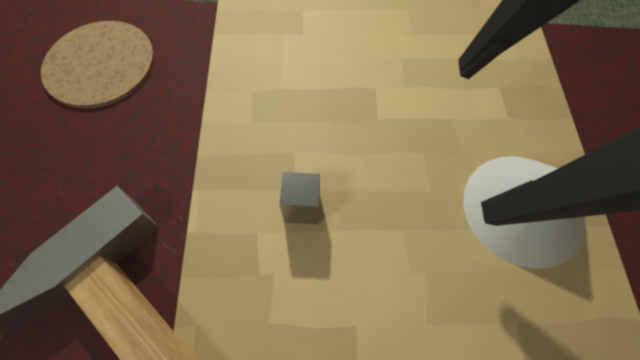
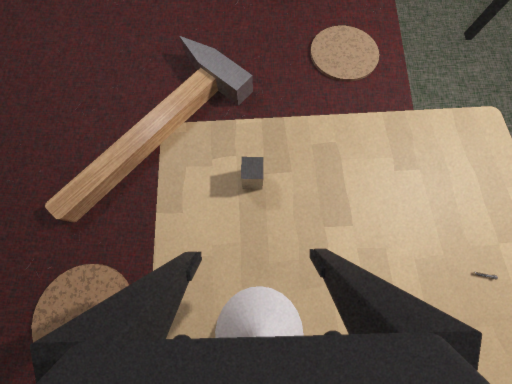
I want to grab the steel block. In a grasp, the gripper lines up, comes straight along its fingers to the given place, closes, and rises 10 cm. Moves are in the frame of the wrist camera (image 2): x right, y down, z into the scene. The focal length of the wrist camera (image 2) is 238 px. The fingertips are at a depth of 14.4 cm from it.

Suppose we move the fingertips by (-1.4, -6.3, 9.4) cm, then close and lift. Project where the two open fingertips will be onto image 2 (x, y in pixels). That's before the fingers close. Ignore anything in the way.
(209, 167) and (274, 166)

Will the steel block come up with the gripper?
Yes
